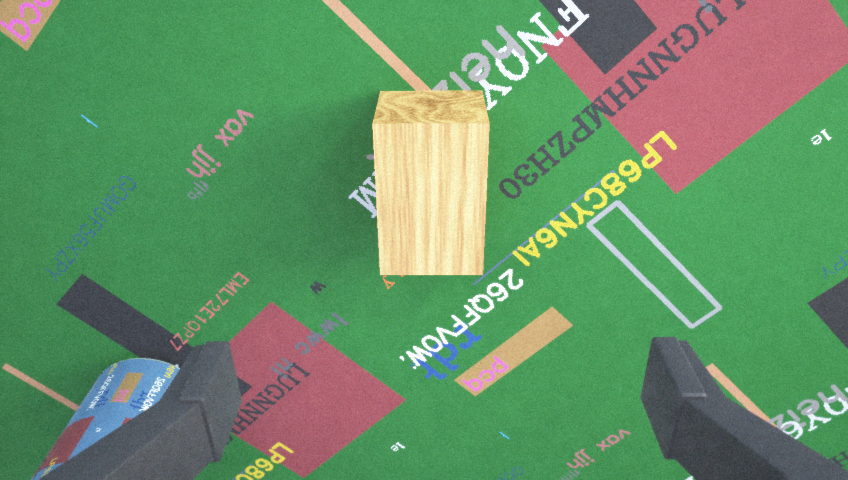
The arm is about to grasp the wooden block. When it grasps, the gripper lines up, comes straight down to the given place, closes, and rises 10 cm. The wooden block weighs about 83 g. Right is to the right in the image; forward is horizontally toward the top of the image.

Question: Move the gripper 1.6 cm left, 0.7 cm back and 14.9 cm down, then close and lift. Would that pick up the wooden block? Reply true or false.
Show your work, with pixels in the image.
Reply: Open fingertips: [288, 166] and [513, 163]
Their height above the table: 0.8 cm
Way in: clear.
The fingers overlap it by 3.5 cm from their tips.
Width at the pads: 4.5 cm
Once gripped, the pads press on it head-on.
Weight: about 83 g
Center of mass: [431, 182], 0.3 cm horizontally from the middle of where it's gripped
The pads can hold that.
Answer: true
